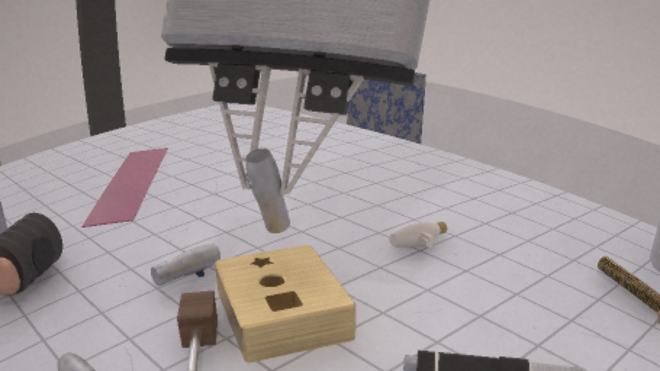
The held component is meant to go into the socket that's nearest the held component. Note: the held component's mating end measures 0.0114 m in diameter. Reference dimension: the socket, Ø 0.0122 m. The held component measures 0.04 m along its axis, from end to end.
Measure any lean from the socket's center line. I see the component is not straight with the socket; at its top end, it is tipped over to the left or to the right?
It is tipped to the left.

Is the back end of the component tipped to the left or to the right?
left

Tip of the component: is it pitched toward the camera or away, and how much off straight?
Away, 17°

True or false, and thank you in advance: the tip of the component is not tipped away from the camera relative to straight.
False

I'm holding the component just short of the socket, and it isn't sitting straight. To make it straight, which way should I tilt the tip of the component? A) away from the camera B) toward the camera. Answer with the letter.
B

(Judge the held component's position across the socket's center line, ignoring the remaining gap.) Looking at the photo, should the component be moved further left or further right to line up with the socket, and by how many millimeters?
Further left, 4.3 mm

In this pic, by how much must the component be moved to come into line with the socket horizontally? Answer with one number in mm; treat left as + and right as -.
+4.3 mm
